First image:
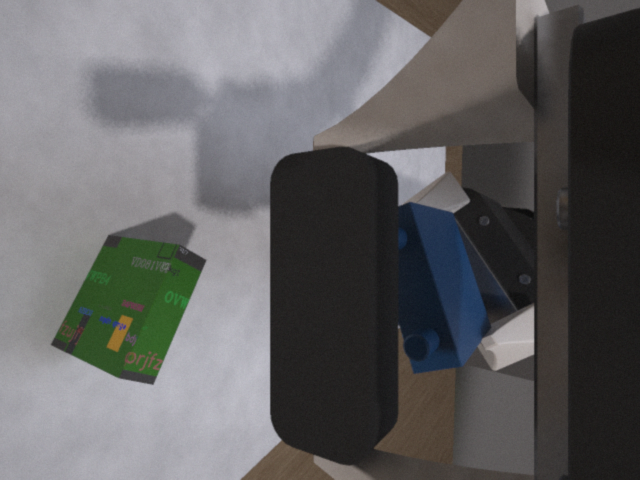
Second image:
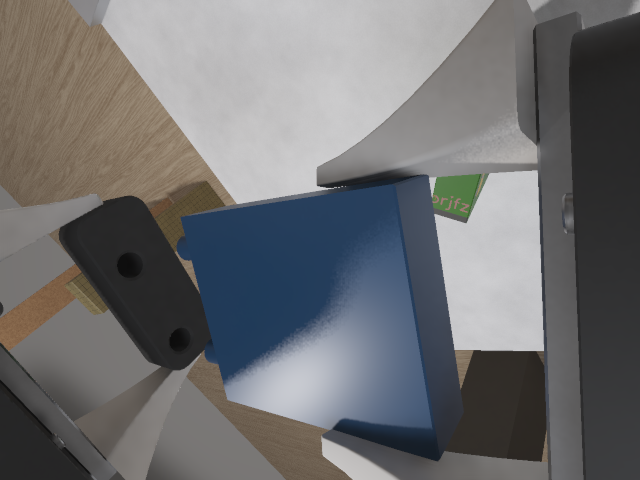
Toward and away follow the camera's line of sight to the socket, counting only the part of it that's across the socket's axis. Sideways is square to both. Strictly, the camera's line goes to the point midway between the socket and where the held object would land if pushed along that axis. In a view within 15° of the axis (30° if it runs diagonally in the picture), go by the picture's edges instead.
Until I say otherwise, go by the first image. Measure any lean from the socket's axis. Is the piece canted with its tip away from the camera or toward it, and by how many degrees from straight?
Tip toward the camera, 2°

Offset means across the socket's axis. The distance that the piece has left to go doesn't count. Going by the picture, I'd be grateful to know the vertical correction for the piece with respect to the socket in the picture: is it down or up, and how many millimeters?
Down, 3.2 mm

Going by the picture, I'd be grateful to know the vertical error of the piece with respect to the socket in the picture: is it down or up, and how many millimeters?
Up, 3.2 mm
